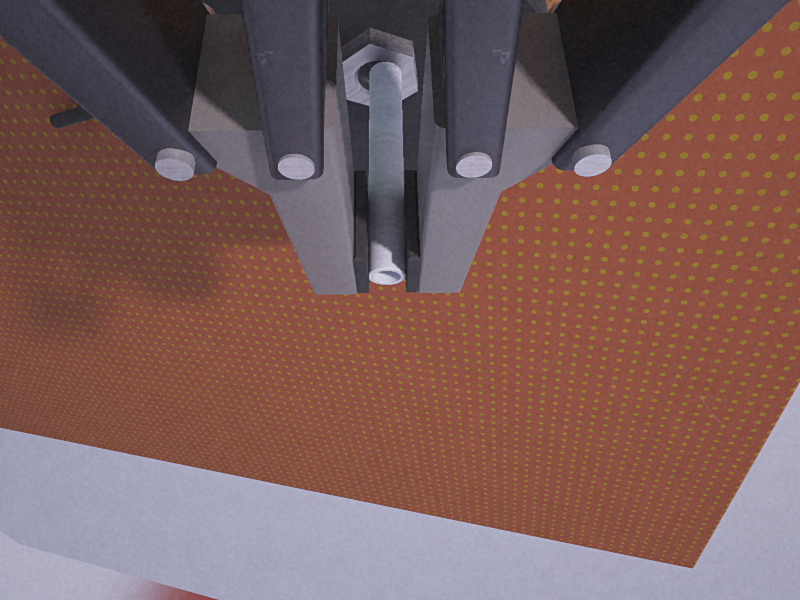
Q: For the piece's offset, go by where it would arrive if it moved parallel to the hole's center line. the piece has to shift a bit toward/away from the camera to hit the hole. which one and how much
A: away, 3 mm
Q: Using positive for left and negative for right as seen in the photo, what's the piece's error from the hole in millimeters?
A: -2 mm
